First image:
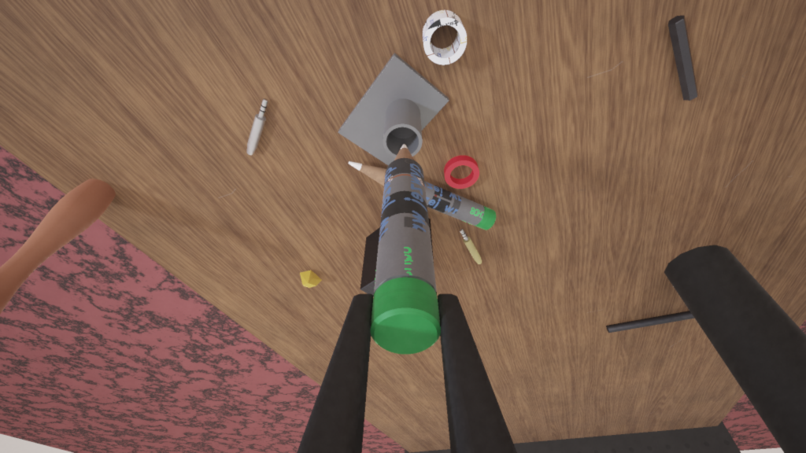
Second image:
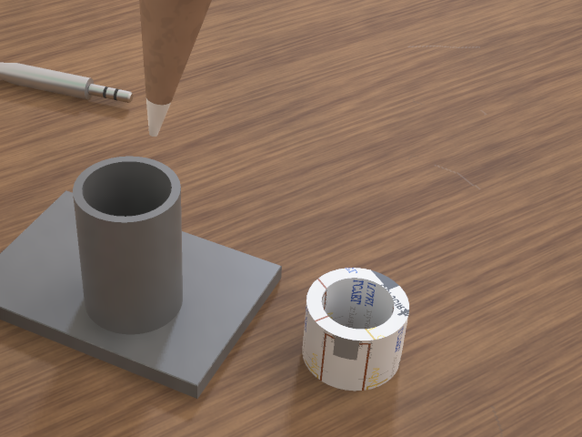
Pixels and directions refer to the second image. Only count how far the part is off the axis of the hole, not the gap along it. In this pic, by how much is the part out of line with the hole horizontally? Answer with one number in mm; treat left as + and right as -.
-6 mm
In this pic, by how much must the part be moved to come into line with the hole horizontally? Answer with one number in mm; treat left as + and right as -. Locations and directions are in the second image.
+6 mm
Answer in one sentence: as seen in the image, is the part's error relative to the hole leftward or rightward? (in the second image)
Its error is rightward.
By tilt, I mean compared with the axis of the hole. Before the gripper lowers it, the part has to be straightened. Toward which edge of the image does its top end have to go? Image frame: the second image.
Left
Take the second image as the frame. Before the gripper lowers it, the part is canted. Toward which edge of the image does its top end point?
Right
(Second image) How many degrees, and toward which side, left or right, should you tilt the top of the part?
9 degrees, left
